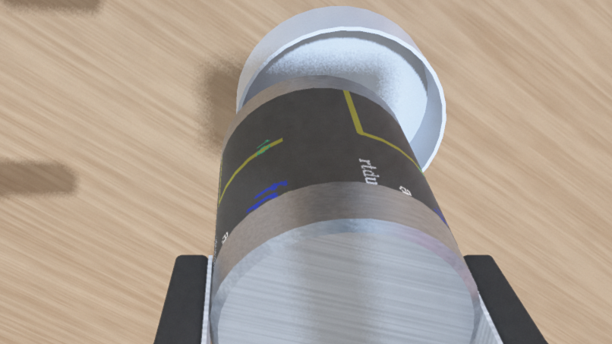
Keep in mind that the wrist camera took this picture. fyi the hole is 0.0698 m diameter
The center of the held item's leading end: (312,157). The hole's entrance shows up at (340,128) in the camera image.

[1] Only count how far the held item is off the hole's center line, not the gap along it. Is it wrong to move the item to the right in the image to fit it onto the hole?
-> No

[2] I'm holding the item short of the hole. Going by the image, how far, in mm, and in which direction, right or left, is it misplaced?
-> 11.5 mm, left

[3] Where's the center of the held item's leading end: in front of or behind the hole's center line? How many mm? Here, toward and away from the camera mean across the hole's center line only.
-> Behind, 2.7 mm

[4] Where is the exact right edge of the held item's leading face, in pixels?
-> (396,137)

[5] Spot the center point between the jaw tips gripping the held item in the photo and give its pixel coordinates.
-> (333,273)

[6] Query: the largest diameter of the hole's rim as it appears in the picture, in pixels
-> 205 px

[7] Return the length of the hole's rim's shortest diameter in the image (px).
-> 177 px

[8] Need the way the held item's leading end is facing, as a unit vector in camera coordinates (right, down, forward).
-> [0.00, -0.50, 0.87]

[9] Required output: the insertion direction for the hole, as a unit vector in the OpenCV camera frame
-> [0.00, -0.50, 0.87]

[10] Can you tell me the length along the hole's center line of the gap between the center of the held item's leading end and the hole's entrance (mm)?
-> 10.3 mm

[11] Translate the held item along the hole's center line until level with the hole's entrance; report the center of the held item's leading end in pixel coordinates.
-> (309,142)

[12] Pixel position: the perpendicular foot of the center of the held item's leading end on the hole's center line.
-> (344,142)

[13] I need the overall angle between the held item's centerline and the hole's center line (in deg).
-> 0 degrees
